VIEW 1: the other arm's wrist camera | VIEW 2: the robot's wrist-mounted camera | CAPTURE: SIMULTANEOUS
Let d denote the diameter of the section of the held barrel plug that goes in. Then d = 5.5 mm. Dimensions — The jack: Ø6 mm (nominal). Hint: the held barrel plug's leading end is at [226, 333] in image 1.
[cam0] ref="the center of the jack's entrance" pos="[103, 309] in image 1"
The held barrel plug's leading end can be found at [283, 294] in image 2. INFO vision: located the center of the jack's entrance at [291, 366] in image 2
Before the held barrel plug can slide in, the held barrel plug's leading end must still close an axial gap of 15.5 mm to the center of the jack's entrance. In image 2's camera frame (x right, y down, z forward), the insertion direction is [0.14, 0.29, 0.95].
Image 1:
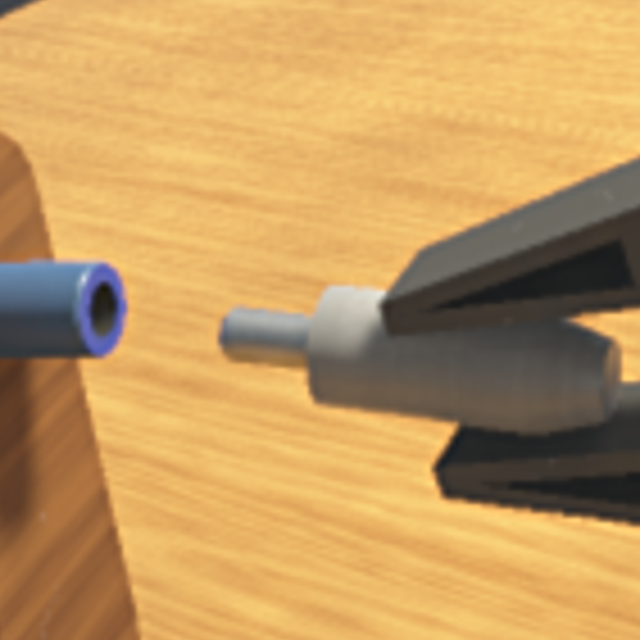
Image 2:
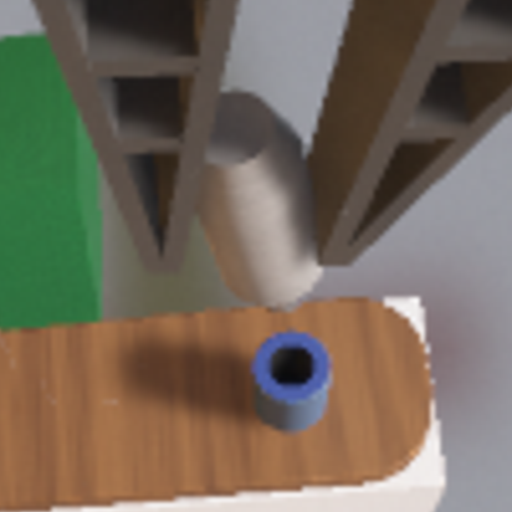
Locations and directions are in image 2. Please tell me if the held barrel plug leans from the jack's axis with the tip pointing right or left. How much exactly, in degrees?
right, 8 degrees

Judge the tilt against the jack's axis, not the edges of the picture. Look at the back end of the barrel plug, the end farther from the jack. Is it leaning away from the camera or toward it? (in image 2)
Toward it

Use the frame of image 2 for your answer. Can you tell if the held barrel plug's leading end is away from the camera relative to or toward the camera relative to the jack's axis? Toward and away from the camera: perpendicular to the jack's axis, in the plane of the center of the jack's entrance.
away

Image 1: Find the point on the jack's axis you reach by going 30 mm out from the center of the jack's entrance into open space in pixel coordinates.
[367, 307]

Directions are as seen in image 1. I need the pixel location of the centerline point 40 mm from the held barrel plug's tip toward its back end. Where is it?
[610, 379]

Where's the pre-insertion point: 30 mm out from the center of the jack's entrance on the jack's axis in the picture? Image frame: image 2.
[298, 266]

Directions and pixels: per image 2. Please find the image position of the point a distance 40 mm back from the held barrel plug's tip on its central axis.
[232, 128]

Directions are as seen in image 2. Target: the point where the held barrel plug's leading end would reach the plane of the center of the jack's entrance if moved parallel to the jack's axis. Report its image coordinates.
[280, 343]

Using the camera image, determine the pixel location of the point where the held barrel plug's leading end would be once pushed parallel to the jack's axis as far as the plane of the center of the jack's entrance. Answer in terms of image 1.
[90, 333]

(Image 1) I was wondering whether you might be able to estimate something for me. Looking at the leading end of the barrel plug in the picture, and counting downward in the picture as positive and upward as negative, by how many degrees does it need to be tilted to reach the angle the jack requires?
+7°

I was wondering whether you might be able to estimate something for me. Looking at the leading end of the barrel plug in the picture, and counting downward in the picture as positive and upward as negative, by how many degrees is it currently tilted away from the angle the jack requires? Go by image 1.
-7°
